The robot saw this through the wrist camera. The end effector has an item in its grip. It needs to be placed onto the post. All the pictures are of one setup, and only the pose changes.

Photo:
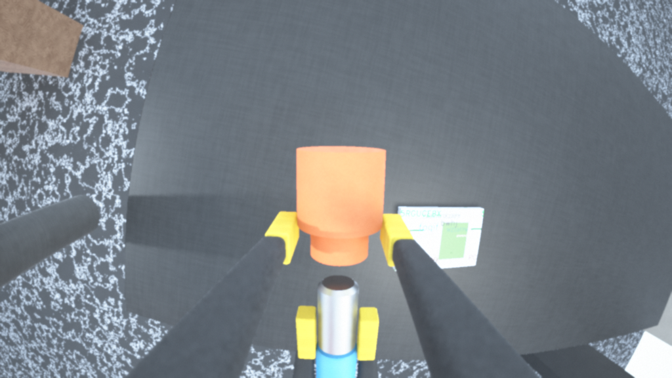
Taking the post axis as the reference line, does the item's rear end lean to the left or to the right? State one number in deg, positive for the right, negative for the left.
0

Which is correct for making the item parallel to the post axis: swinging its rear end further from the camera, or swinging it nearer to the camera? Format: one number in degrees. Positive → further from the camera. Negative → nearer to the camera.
0

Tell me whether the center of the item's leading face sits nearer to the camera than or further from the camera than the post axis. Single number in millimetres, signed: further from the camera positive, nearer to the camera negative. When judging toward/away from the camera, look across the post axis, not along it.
0
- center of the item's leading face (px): (339, 253)
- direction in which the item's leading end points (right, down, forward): [-0.02, 0.98, 0.21]
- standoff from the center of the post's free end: 14 mm

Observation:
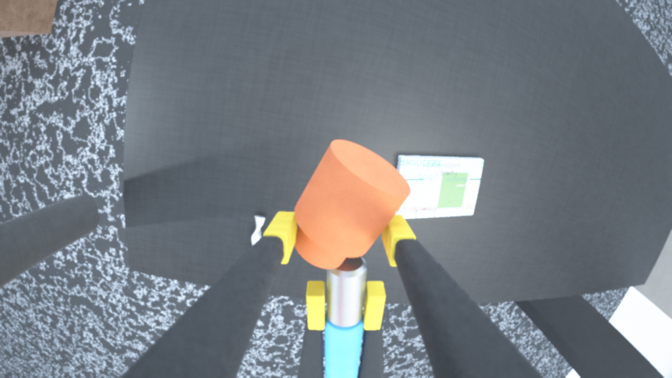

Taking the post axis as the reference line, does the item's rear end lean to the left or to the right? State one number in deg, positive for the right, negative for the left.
28

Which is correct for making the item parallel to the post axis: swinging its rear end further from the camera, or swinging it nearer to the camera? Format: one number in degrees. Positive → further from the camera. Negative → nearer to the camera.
4

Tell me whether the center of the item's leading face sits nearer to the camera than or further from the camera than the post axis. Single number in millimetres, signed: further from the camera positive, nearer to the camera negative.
-1
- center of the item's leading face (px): (318, 248)
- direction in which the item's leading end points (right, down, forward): [-0.48, 0.76, 0.43]
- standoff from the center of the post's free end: 8 mm

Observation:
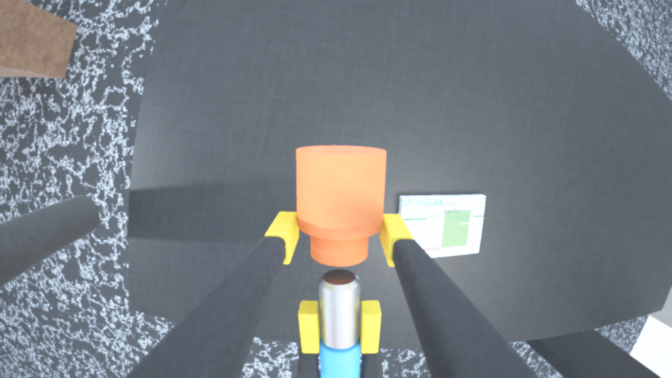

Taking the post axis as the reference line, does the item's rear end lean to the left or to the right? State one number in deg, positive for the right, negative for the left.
2

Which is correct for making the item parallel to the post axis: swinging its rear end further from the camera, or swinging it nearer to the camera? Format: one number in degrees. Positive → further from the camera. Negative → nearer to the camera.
-1

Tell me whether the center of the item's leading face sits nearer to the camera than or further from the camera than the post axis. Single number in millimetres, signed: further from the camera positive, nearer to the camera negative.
0
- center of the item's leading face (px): (339, 253)
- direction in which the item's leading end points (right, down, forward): [-0.02, 0.97, 0.24]
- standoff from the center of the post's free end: 12 mm

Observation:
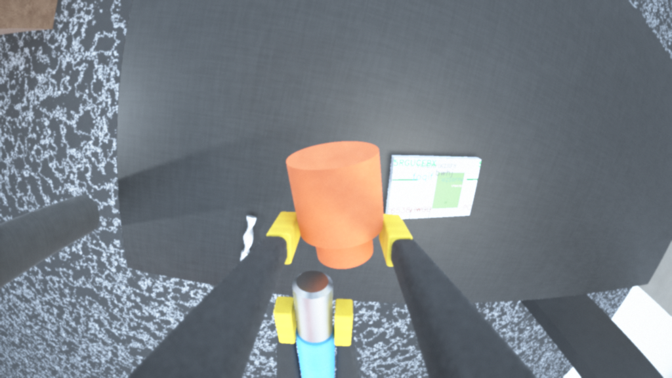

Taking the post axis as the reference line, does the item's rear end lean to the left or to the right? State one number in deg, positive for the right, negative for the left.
-8

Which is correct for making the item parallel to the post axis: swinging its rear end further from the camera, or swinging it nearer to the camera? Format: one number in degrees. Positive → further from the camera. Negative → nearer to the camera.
-4

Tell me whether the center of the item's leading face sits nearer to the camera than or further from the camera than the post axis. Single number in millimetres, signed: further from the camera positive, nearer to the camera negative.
5
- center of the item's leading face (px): (345, 252)
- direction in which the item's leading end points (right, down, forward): [0.12, 0.91, 0.40]
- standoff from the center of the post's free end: 13 mm

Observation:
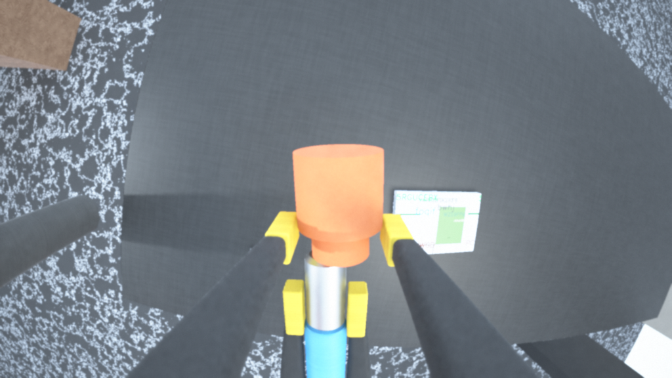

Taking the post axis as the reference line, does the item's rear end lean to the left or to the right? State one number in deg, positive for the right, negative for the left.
-3

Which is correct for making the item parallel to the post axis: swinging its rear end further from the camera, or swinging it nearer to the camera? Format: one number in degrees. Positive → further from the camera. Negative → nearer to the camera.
3

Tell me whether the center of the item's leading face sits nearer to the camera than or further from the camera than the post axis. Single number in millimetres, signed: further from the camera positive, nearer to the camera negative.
-1
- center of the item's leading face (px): (340, 253)
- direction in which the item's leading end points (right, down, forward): [0.02, 0.96, 0.29]
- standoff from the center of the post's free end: 1 mm

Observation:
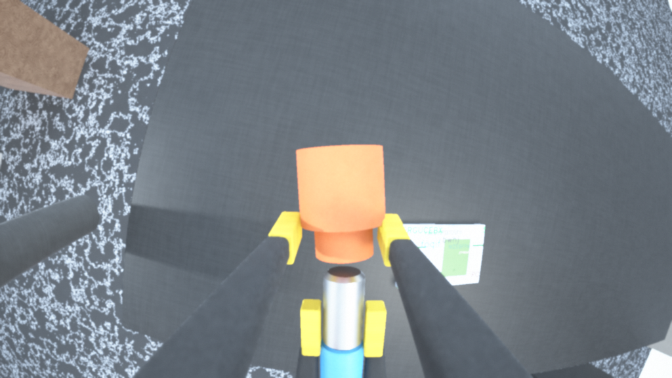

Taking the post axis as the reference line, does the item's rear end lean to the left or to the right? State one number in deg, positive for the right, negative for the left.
-4

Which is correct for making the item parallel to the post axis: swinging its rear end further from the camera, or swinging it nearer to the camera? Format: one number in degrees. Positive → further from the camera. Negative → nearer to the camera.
-1

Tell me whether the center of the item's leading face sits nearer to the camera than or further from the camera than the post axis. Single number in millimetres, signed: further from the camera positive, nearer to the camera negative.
-2
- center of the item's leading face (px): (344, 254)
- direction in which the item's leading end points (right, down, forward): [0.05, 0.99, 0.09]
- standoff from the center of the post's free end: 9 mm

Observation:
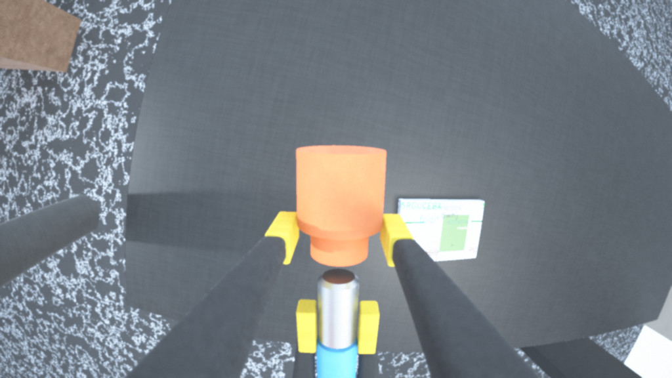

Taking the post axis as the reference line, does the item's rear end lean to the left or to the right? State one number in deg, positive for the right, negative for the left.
0

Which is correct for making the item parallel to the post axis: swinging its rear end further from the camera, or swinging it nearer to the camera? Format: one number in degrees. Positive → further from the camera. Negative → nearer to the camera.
0

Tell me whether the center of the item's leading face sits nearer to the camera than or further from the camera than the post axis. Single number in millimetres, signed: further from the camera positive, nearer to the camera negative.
0
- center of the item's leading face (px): (339, 253)
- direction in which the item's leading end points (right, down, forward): [-0.02, 0.97, 0.24]
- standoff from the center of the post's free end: 11 mm

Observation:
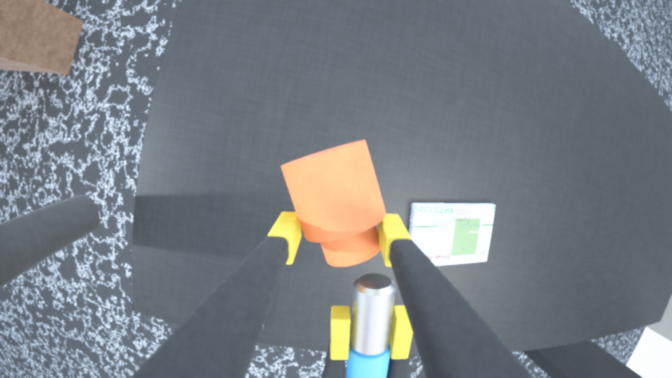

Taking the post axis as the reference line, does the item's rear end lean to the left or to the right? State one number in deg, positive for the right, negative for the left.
-18

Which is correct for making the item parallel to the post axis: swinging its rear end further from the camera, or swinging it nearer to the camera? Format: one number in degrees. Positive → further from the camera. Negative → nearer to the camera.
0

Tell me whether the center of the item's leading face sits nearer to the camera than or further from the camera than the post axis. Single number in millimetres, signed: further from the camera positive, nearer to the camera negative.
2
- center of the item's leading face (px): (354, 253)
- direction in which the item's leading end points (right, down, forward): [0.29, 0.94, 0.18]
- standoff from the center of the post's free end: 12 mm
